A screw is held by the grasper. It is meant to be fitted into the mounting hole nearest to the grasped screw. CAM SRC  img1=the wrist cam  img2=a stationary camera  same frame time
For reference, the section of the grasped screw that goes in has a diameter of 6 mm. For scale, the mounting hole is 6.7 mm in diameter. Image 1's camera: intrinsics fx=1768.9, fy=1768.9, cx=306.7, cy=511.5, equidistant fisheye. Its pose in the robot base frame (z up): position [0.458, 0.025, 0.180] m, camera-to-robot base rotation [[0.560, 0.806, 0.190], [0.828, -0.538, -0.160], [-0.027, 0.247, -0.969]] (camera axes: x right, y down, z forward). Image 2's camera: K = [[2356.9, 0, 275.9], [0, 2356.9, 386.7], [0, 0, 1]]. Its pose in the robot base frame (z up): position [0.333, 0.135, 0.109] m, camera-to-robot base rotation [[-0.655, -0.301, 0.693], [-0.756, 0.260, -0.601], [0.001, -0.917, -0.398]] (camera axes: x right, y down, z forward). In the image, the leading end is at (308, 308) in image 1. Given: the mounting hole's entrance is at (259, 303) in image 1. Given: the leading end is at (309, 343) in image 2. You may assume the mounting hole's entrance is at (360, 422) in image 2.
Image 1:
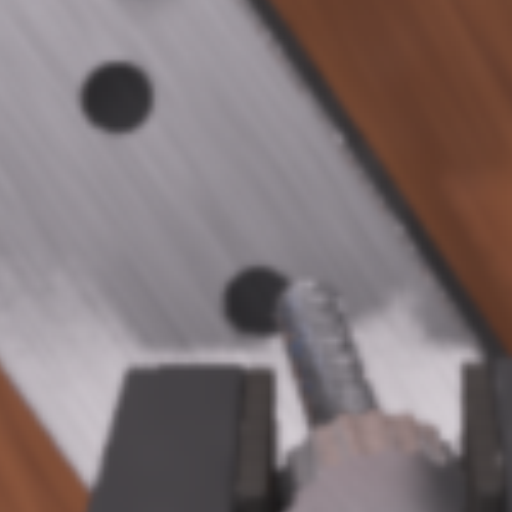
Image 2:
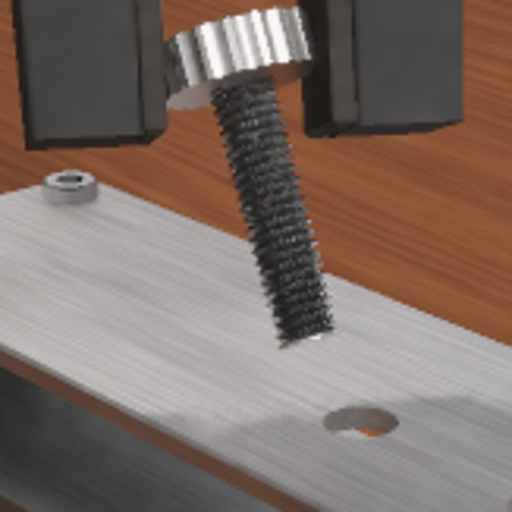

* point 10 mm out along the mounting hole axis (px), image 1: (252, 319)
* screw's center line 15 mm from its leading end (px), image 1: (343, 417)
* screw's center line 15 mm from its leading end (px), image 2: (265, 175)
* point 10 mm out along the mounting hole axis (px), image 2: (362, 315)
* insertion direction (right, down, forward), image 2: [0.00, 0.92, 0.40]
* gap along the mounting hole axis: 7.9 mm
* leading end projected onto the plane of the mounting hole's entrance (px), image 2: (309, 427)
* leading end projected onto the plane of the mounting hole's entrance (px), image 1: (310, 296)
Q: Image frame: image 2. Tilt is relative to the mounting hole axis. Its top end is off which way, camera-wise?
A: Away from the camera.
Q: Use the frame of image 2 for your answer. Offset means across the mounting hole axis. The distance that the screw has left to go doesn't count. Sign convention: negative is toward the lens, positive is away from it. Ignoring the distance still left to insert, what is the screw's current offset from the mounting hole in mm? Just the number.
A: -1.3
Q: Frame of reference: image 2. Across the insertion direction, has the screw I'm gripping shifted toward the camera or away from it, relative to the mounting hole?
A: It has shifted toward the camera.
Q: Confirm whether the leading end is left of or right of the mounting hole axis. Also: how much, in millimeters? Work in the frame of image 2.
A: 4.5 mm left
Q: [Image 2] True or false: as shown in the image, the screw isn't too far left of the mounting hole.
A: False
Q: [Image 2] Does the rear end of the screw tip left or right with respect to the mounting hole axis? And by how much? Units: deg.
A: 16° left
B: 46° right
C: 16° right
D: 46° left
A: A
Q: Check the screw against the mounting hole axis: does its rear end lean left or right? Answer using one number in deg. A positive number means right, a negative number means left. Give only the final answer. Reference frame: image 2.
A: -16
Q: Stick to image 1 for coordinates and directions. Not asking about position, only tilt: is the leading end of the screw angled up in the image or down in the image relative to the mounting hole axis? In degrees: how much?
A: 27° up
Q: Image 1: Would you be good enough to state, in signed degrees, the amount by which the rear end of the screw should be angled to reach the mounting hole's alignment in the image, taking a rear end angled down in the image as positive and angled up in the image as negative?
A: -27°
